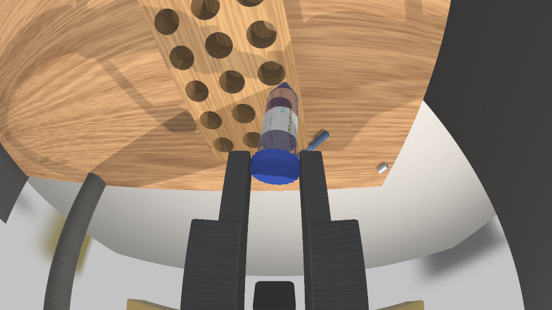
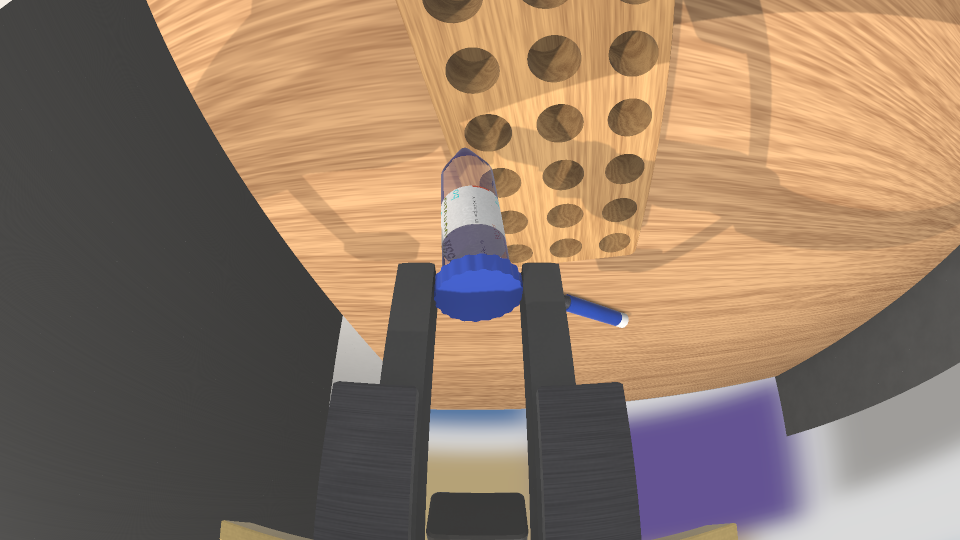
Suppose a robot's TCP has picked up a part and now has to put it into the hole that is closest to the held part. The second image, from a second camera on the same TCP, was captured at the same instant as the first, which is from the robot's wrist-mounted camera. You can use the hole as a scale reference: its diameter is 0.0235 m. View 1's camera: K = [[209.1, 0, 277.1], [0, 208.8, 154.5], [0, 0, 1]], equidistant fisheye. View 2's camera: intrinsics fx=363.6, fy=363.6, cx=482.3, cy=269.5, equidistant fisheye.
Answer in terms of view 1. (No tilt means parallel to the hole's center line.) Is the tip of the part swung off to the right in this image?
Yes.

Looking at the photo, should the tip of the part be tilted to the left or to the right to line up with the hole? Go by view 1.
To the left.

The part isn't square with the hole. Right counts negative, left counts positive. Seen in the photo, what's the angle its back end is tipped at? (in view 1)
5°

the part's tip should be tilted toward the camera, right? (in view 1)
no

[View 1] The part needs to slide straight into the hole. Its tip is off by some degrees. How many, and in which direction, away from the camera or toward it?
7 degrees, toward the camera.

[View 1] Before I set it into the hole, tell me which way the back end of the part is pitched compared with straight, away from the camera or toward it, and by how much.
Away from the camera by 7°

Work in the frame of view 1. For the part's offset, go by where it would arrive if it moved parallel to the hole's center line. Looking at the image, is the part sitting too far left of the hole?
No

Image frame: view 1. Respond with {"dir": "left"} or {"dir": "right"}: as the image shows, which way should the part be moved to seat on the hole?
{"dir": "left"}

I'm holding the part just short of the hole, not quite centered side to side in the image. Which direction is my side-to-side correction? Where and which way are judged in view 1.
Leftward.

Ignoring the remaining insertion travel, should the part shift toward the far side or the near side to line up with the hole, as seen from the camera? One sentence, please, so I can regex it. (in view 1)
It should shift toward the near side.
